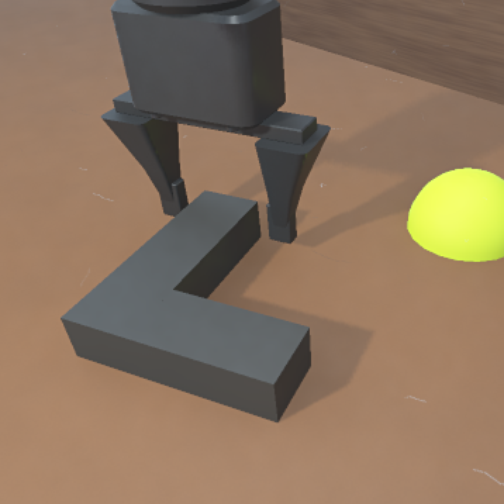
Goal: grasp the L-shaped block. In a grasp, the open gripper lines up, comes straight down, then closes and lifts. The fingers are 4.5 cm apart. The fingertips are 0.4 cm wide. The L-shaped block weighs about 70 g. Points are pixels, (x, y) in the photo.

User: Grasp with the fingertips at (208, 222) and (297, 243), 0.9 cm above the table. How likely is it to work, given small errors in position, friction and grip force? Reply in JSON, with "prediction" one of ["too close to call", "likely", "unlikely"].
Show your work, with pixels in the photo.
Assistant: Way in: a finger hits the L-shaped block at (200, 207).
Answer: {"prediction": "unlikely"}
